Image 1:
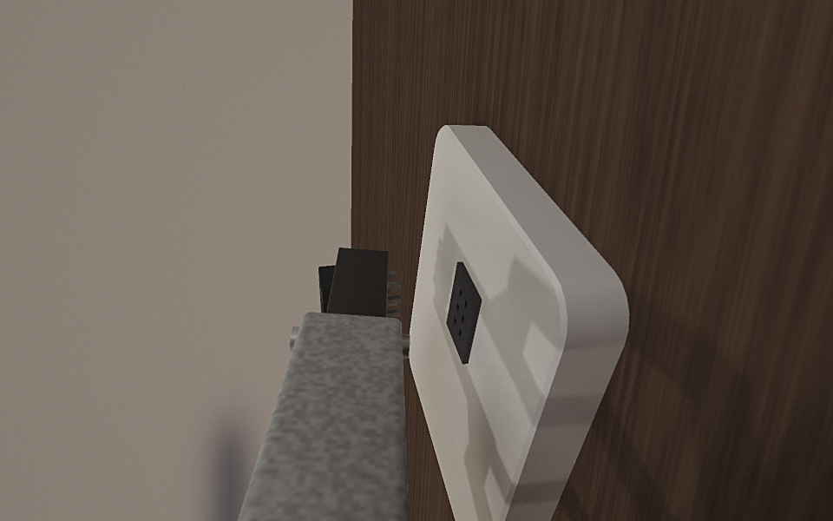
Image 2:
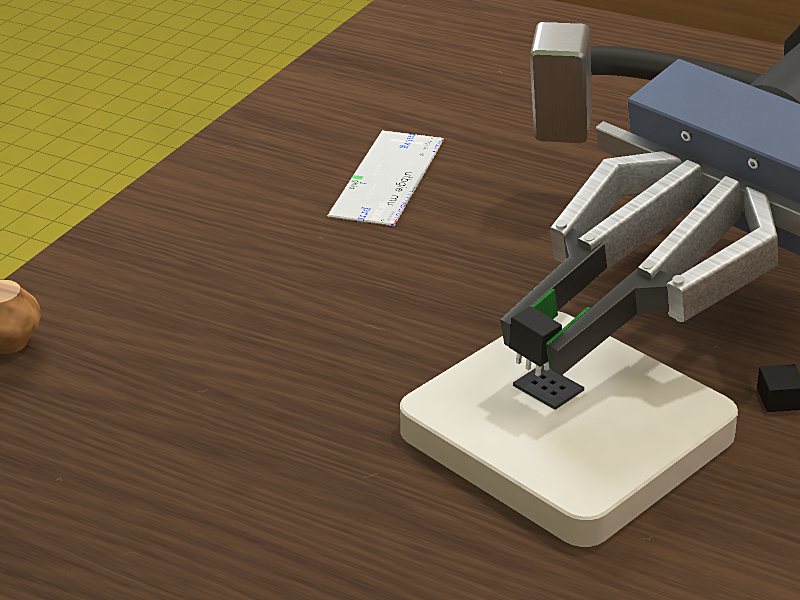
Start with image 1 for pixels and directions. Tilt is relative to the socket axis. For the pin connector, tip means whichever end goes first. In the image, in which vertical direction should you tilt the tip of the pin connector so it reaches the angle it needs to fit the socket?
Down
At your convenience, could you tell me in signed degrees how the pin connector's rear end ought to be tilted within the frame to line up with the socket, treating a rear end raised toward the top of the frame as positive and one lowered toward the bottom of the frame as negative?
+3°
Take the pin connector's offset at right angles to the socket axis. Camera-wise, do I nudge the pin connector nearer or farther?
nearer
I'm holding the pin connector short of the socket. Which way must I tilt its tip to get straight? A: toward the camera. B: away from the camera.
B
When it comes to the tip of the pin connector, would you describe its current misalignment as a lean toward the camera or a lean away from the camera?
Toward
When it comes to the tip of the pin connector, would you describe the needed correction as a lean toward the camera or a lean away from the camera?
Away
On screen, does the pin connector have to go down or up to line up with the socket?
Down
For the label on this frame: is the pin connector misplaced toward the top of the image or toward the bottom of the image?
Top
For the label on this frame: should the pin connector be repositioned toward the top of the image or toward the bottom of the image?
Bottom
